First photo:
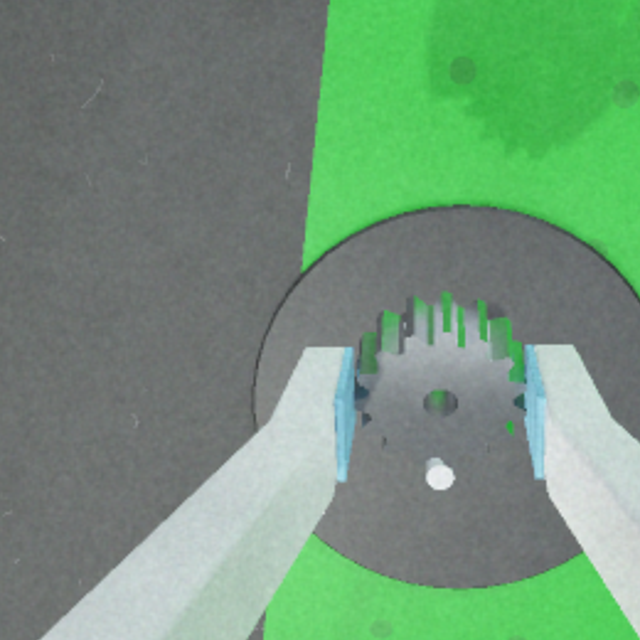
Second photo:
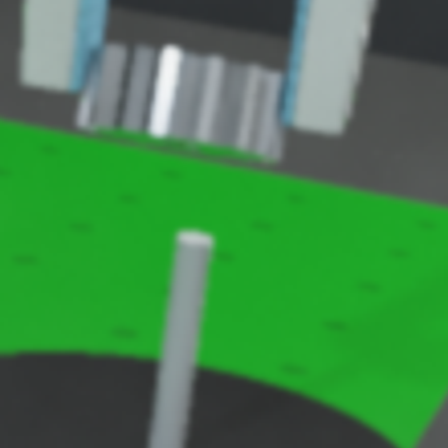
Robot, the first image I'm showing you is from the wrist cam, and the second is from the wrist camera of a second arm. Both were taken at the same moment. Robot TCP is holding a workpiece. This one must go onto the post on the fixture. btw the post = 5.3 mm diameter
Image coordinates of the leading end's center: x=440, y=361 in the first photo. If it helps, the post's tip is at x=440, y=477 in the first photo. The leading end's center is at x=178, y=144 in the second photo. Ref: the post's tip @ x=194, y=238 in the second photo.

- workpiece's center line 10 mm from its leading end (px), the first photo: x=440, y=398
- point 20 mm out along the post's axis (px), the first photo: x=440, y=527
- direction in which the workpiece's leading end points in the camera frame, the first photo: [0.00, -0.59, 0.80]
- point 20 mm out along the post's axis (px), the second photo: x=211, y=115
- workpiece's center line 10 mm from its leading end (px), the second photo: x=191, y=73
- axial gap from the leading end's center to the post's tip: 21.9 mm
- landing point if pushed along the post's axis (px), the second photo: x=159, y=293
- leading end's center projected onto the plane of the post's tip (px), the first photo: x=439, y=319
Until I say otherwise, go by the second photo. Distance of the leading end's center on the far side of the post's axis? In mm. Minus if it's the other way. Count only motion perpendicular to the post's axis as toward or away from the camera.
-33.0
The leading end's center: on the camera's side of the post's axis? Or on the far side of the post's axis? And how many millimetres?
camera's side, 33.0 mm
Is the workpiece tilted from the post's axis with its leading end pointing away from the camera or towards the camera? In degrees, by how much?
towards, 16°
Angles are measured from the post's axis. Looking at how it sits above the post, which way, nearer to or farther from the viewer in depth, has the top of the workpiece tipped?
Away from the viewer
